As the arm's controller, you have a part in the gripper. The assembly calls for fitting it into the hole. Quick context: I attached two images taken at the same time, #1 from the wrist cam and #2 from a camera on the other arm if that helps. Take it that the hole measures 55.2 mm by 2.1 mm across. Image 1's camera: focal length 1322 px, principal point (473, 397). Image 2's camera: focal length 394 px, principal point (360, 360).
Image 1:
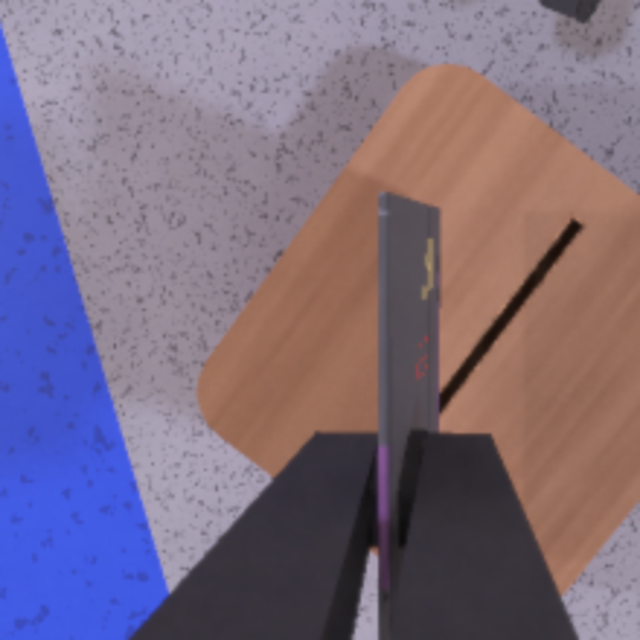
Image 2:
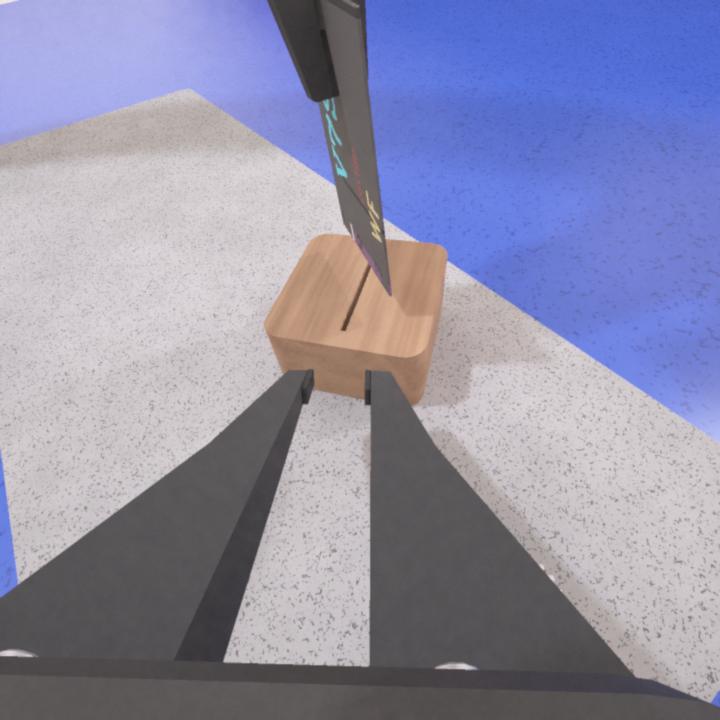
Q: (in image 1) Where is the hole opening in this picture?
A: (470, 362)

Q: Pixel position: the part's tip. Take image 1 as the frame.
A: (436, 390)

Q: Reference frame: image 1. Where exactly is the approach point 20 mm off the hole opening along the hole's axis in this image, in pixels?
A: (457, 378)

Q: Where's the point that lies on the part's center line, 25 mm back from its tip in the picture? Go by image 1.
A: (426, 414)

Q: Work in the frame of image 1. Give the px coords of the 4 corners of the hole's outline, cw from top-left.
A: (571, 219), (582, 227), (374, 500), (364, 492)

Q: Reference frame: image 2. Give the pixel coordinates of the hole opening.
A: (361, 284)

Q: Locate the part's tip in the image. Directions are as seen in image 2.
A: (365, 256)

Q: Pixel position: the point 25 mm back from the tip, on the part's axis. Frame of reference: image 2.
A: (356, 203)

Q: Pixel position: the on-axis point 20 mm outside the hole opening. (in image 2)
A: (357, 246)

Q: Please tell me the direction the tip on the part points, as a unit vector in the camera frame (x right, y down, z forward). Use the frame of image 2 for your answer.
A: [0.14, 0.58, 0.80]

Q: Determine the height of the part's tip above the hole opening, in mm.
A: 11.7

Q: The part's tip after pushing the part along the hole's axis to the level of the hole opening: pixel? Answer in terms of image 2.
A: (367, 278)

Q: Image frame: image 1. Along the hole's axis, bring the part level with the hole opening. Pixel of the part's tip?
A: (445, 380)

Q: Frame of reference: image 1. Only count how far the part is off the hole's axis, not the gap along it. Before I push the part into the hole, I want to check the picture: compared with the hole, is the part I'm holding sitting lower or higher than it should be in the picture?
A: lower

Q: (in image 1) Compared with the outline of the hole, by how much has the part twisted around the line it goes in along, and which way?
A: Anticlockwise, 37°.

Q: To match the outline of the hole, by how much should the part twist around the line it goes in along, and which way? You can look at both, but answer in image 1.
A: Clockwise, 37°.

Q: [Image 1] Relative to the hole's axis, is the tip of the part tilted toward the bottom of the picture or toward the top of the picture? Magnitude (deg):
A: 1° down

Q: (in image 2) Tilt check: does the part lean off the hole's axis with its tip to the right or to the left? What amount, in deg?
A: 4° right

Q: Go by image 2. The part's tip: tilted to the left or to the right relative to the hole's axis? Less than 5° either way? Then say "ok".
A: ok
